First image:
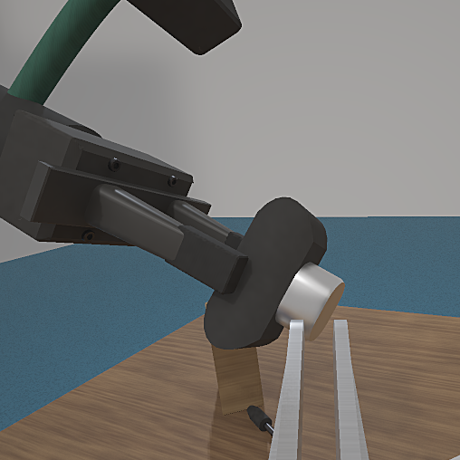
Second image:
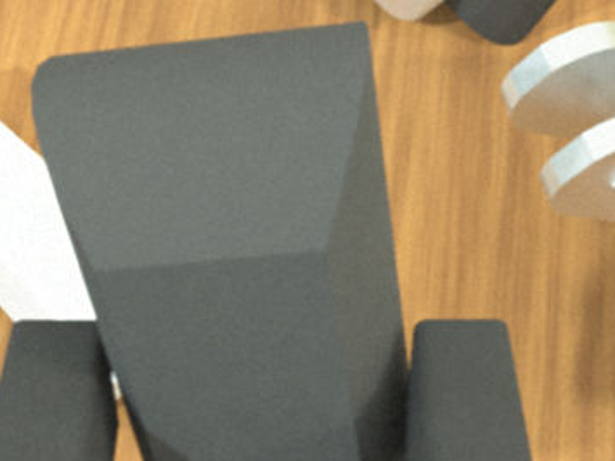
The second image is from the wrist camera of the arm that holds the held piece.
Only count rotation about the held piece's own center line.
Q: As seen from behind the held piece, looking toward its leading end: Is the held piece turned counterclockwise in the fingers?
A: yes

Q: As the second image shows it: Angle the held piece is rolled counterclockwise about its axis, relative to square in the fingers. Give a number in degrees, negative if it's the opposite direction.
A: 8

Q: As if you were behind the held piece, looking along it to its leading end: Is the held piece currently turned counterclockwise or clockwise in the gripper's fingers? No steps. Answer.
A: counterclockwise
